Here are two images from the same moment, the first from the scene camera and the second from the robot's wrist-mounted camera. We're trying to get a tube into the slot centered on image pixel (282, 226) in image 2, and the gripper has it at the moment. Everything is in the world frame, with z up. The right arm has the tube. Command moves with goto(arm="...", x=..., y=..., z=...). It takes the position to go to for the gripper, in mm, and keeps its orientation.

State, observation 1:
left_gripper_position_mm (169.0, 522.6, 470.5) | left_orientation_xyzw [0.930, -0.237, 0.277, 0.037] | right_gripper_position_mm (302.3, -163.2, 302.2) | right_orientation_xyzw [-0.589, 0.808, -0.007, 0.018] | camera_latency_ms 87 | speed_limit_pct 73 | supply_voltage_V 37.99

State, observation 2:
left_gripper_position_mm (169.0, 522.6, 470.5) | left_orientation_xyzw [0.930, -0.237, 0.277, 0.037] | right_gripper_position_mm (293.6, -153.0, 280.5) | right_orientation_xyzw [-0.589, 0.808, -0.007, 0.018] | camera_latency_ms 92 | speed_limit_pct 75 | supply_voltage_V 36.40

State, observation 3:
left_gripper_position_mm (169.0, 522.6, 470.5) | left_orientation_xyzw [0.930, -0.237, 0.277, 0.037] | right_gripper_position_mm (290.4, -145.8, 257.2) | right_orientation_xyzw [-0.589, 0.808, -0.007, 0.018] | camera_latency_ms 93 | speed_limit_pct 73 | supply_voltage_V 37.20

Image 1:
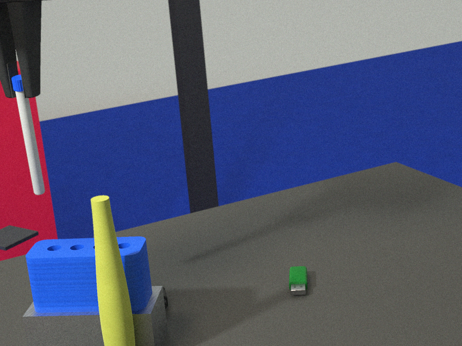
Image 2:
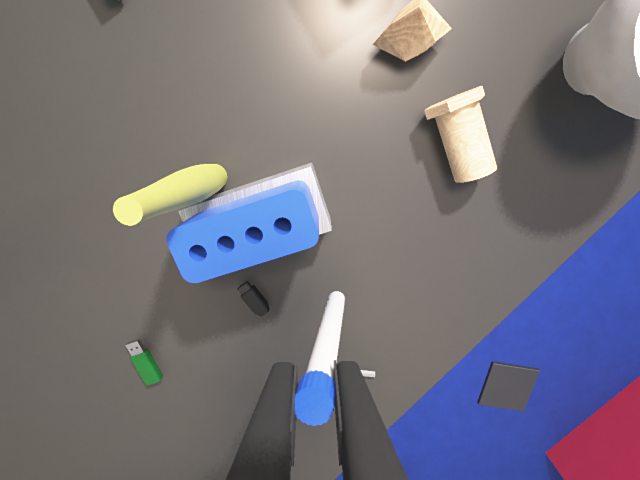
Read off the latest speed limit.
73%
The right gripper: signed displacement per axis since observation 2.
(-3.2, 7.2, -23.3)
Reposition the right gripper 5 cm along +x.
goto(arm="right", x=340.4, y=-145.8, z=257.2)
